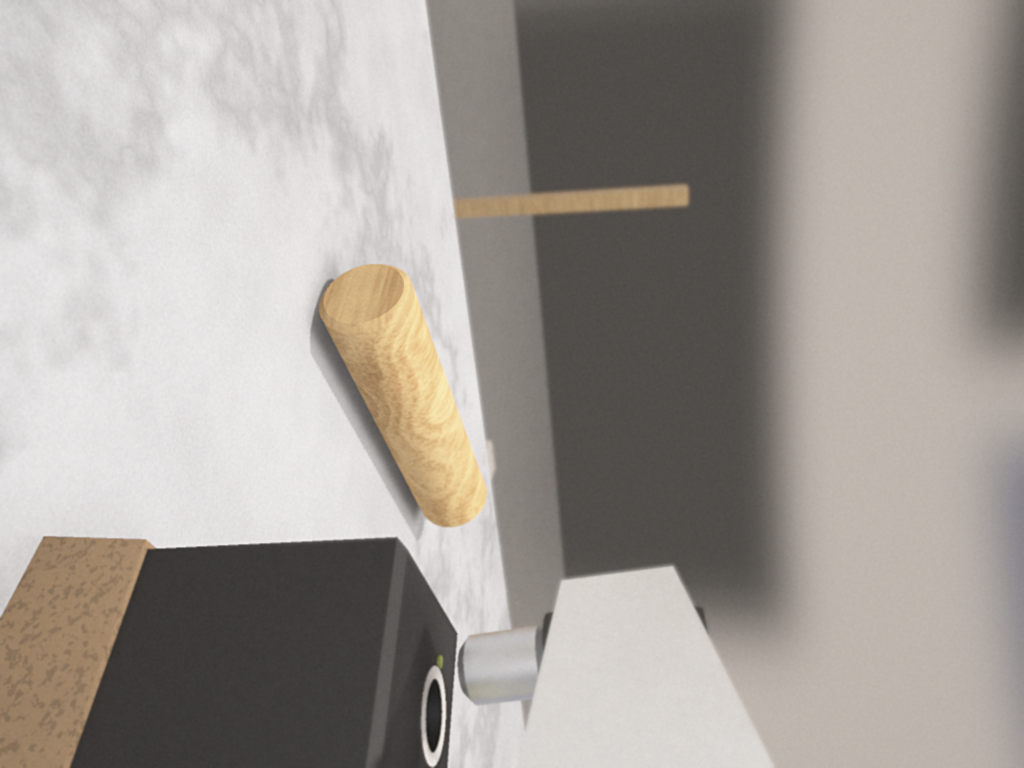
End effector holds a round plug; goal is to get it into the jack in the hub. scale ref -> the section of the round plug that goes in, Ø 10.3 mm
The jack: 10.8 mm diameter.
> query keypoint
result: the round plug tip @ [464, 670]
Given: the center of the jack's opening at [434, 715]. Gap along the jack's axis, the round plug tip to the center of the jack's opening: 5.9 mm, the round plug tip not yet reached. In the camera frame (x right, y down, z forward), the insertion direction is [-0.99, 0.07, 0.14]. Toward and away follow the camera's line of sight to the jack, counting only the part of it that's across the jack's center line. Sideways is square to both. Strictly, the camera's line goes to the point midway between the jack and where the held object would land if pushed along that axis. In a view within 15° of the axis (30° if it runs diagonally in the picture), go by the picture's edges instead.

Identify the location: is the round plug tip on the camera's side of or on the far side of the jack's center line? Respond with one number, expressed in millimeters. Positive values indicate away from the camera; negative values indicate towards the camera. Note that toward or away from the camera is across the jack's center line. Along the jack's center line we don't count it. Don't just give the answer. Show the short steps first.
Tip at [464, 670], jack at [434, 715]
Gap along the axis ≈ 5.9 mm
Pushed straight in, it lands at [427, 671]
Its miss has a component of 7.6 px towards the camera
Scale that way ≈ 1.66 px/mm
Offset = 7.6 / 1.66 = 4.6 mm
Answer: -4.6
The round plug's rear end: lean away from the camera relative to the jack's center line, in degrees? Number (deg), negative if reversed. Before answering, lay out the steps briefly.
Tip at [464, 670]
10 mm back along its center line: [527, 662]
If it were straight, that would be at [529, 669]
The difference has a component of 0.9 px towards the camera
At about 0.94 px/mm, that's 0.9 / 0.94 = 1.0 mm
Its rear end leans asin(1.0 / 10) = 6° that way, so its tip points away from the camera
Answer: -6
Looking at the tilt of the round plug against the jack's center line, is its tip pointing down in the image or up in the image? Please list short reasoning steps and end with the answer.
Tip at [464, 670]
10 mm back along its center line: [527, 662]
If it were straight, that would be at [529, 669]
The difference has a component of 6.6 px up in the image
At about 7.06 px/mm, that's 6.6 / 7.06 = 0.9 mm
Its rear end leans asin(0.9 / 10) = 5° that way, so its tip points down in the image
Answer: Down
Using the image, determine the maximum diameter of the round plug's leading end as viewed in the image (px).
50 px
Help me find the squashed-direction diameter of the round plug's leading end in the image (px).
14 px
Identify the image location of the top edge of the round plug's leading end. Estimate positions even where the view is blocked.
[462, 646]
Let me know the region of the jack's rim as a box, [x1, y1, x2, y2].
[424, 678, 442, 753]
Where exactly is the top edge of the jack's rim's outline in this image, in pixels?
[434, 678]
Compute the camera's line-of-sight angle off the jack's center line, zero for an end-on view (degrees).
75 degrees
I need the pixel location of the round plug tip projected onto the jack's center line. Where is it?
[470, 714]
